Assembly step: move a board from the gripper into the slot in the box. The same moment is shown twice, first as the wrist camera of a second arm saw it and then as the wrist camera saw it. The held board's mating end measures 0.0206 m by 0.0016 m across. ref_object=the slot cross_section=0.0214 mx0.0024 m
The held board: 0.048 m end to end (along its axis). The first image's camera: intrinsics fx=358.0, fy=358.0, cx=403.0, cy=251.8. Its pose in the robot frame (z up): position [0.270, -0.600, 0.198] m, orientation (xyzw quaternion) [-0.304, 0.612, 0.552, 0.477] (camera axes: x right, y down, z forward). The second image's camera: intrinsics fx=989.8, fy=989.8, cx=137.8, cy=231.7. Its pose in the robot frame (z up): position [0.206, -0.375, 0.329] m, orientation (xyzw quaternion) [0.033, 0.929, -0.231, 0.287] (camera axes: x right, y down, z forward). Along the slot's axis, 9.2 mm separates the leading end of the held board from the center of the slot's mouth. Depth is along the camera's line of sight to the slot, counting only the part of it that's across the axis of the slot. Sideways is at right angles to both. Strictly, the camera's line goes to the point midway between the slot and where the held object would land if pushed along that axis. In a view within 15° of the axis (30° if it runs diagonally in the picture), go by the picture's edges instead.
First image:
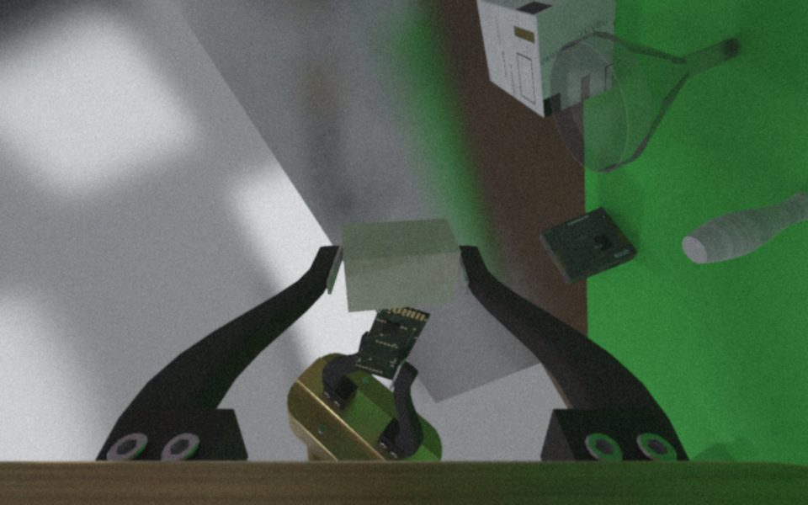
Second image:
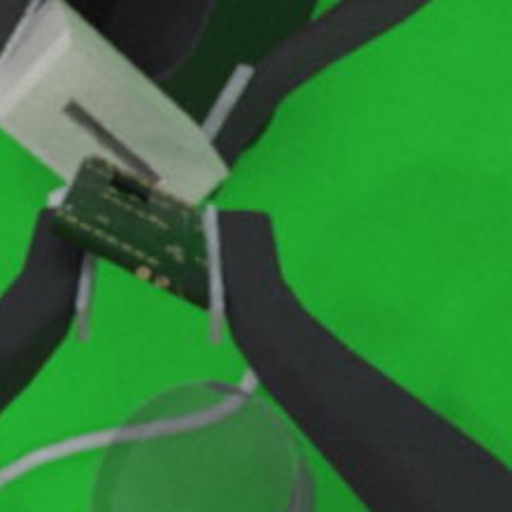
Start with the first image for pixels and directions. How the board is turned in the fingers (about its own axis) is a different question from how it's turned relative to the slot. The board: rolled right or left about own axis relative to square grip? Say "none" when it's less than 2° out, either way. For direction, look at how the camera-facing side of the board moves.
Right

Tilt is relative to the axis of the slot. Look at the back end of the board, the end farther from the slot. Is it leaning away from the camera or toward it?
Toward it

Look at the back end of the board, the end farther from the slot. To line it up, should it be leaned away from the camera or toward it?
Away

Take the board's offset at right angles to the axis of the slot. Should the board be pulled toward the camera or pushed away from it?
pulled

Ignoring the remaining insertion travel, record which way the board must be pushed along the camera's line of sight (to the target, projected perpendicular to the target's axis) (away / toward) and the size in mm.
Toward, 1.0 mm

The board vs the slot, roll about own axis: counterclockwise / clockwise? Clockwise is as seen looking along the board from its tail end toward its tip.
Counterclockwise
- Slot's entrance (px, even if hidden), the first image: (396,292)
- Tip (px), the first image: (406,307)
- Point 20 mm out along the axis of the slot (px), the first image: (395,325)
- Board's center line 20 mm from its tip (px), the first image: (391,337)
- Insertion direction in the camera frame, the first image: [0.04, -0.77, -0.64]
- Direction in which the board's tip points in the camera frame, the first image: [0.32, -0.76, -0.56]
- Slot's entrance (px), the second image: (114,146)
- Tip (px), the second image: (143,184)
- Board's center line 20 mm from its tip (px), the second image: (138,211)
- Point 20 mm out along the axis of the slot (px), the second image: (135,193)
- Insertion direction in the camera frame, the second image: [-0.17, -0.43, 0.89]
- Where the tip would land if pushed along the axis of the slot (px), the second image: (133,163)
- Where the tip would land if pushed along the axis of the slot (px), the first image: (407,291)
